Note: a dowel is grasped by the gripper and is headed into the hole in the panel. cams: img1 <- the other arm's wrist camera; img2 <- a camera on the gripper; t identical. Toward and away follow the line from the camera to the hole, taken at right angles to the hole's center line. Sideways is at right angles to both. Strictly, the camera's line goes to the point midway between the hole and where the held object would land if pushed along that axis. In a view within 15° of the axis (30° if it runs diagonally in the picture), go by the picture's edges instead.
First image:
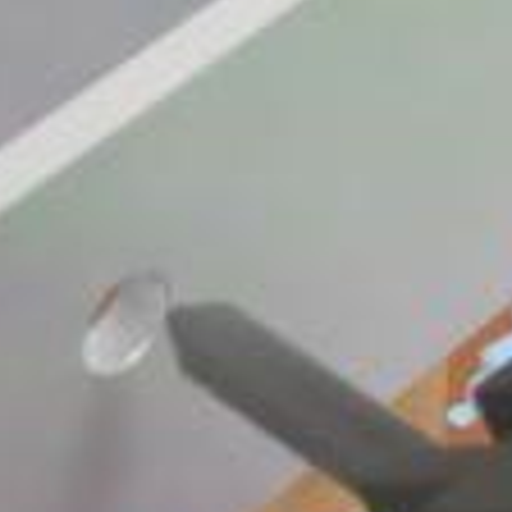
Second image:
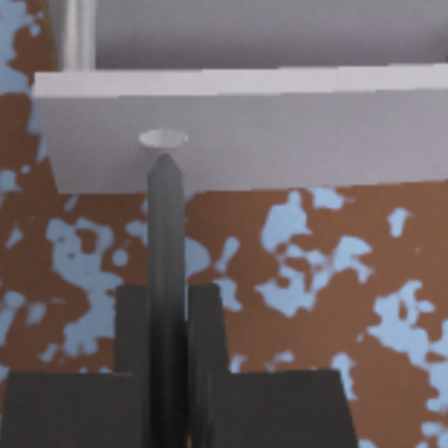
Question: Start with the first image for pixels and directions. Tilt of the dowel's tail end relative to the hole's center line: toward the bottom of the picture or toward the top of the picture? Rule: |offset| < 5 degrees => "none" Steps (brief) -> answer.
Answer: Tip at (172, 314)
10 mm back along its center line: (296, 399)
If it were straight, that would be at (299, 397)
The difference has a component of 3.3 px toward the bottom of the picture
At about 17.55 px/mm, that's 3.3 / 17.55 = 0.2 mm
Its tail end leans asin(0.2 / 10) = 1° that way, so its tip points toward the top of the picture
Answer: none

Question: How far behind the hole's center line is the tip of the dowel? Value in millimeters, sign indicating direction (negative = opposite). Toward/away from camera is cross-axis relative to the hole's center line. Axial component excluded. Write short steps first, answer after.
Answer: The first image: tip at (172, 314), hole at (126, 321)
The second image: tip at (165, 155), hole at (163, 138)
Let g be the gap along the axis, d the offset away from the first image's camera, and s the offset downward in the first image
s ≈ -1.9 mm
In the first image it looks 2.0 mm out along the axis: 0.86 g + 0.51 d = 2.0
In the second image it looks 0.2 mm across the axis (right is positive): 0.55 d - 0.83 s = 0.2
Solving: g = 3.8 mm, d = -2.5 mm
Answer: -2.5
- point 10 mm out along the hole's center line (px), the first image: (249, 403)
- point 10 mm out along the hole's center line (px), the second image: (165, 202)
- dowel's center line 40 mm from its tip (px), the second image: (169, 437)
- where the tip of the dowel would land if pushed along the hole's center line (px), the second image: (164, 130)
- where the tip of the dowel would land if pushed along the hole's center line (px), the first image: (126, 283)

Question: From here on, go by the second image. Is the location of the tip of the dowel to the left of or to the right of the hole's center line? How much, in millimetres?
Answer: right, 0.2 mm
